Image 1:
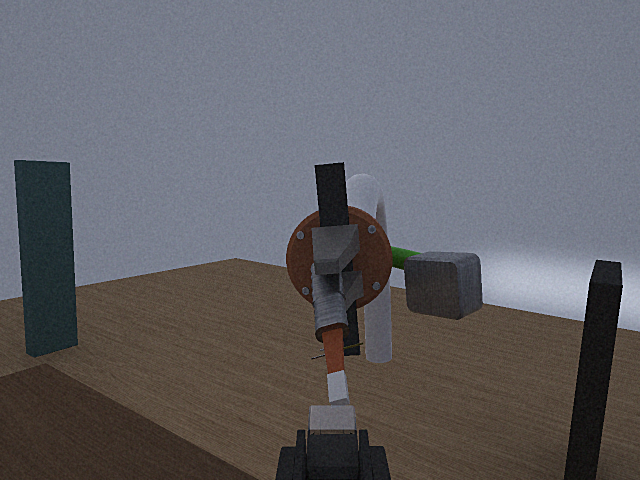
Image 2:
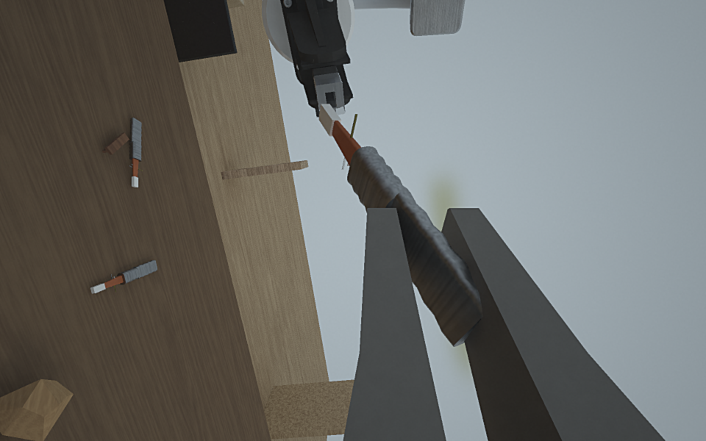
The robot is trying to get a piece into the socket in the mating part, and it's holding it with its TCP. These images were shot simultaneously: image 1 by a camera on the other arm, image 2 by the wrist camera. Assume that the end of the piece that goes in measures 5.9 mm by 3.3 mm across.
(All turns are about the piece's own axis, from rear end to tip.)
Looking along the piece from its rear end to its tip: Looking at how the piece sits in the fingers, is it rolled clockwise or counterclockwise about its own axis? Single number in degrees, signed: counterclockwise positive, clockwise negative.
-13
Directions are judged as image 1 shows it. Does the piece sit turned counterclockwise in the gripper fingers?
yes
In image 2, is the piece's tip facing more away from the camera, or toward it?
away
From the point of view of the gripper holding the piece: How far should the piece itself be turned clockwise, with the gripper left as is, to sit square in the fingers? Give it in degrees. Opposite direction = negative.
-13
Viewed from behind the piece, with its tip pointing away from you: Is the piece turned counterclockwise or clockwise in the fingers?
clockwise
